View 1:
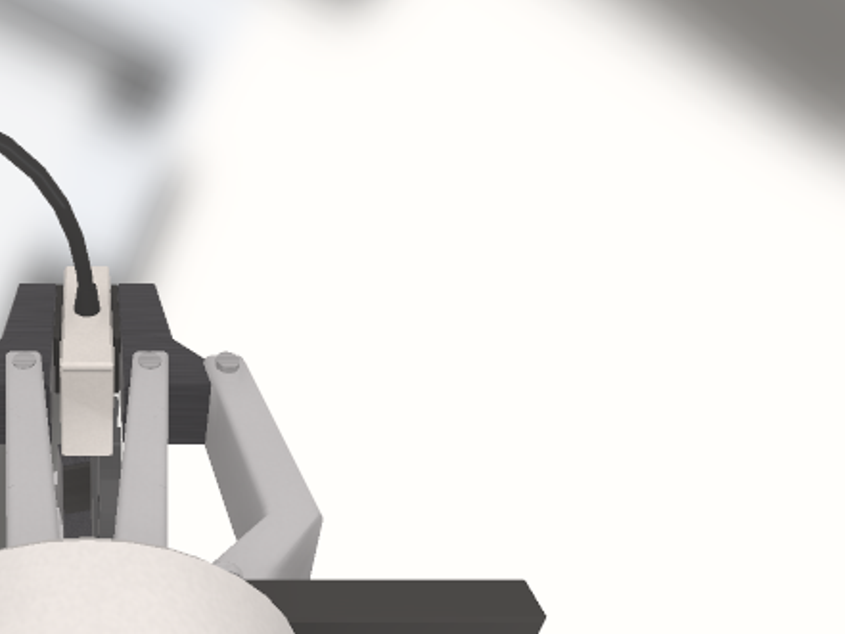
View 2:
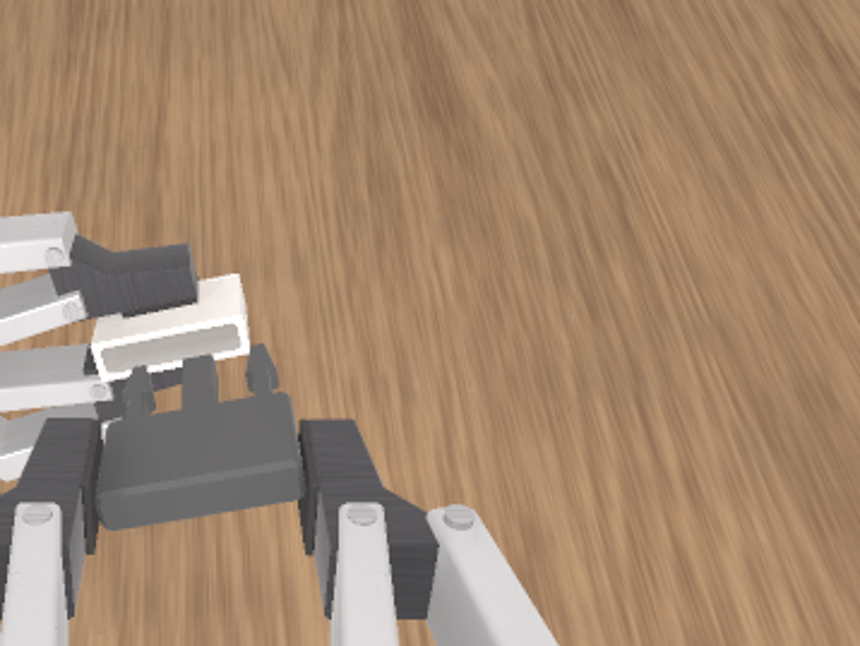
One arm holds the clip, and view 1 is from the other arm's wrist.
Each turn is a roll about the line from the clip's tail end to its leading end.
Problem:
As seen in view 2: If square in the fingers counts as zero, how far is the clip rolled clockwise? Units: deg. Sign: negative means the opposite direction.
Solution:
-12
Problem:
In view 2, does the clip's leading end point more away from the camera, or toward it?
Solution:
Away
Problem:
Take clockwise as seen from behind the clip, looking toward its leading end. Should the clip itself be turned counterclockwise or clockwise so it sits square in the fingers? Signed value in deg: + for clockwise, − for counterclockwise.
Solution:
12
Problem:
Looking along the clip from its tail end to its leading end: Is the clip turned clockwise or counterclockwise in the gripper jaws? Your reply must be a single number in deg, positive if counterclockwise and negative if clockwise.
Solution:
12
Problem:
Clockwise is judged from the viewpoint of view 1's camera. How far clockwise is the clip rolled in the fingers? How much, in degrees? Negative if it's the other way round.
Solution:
12
